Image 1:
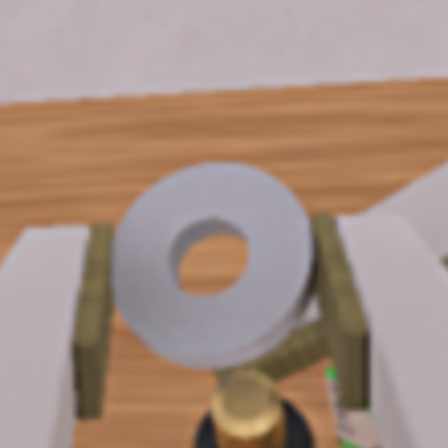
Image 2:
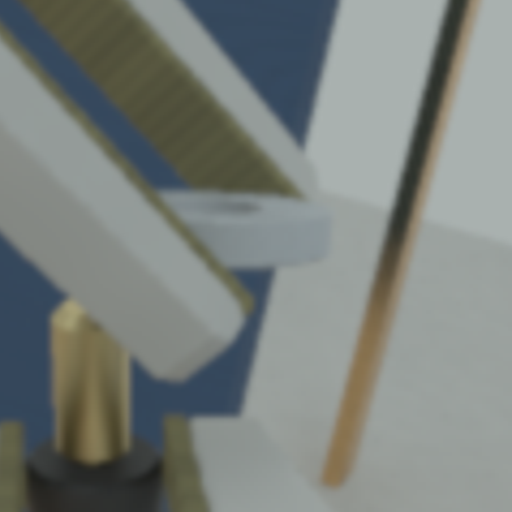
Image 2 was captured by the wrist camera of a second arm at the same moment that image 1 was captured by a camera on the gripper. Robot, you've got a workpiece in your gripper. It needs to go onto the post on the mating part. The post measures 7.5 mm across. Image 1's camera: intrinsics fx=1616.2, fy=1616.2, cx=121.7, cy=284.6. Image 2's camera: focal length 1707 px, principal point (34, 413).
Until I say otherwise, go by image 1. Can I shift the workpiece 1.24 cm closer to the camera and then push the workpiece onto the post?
Not yet. Swing the workpiece's tail end 11 degrees right, pivoting on its leading end. Then make that move, and slide it straight on.
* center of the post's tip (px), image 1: (245, 399)
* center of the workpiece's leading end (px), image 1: (218, 272)
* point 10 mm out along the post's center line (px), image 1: (239, 366)
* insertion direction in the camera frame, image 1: [0.13, 0.40, 0.91]
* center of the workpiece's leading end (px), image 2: (214, 249)
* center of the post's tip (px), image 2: (88, 305)
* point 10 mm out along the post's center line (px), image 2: (85, 208)
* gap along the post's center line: 0.61 cm
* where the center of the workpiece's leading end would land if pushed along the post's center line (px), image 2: (214, 309)
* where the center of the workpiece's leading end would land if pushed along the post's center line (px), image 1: (222, 295)
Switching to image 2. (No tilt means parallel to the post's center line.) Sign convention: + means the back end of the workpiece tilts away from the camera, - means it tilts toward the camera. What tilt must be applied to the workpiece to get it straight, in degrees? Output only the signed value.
-10
